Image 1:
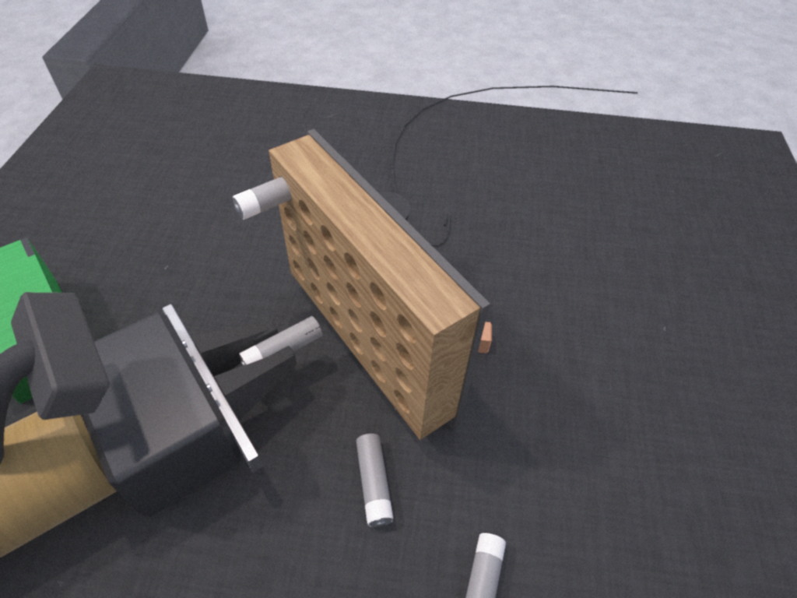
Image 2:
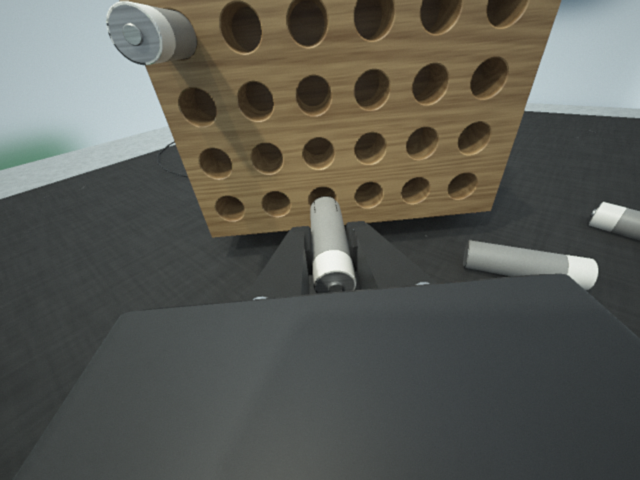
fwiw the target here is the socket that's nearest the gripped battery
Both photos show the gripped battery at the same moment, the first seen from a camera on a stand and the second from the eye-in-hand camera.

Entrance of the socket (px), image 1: (335, 317)
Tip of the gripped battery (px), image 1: (317, 326)
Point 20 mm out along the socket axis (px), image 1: (308, 331)
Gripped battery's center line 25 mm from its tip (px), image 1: (281, 344)
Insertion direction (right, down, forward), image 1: [0.82, -0.44, 0.38]
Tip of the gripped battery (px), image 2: (325, 209)
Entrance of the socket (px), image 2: (322, 200)
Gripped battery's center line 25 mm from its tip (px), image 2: (329, 241)
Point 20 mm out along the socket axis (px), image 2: (325, 220)
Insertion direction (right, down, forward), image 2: [-0.05, -0.59, 0.80]
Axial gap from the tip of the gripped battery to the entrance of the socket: 14 mm
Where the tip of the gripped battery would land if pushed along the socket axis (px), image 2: (323, 196)
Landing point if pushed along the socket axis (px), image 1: (335, 316)
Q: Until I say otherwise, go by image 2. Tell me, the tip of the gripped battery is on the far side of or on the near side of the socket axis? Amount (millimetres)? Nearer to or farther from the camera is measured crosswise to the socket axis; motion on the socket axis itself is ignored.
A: 2 mm to the near side
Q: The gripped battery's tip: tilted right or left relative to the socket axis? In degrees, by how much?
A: 0°
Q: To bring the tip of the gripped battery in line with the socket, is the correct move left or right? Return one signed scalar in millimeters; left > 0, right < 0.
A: 1
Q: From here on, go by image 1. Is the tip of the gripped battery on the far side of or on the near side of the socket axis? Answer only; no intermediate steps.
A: Near side
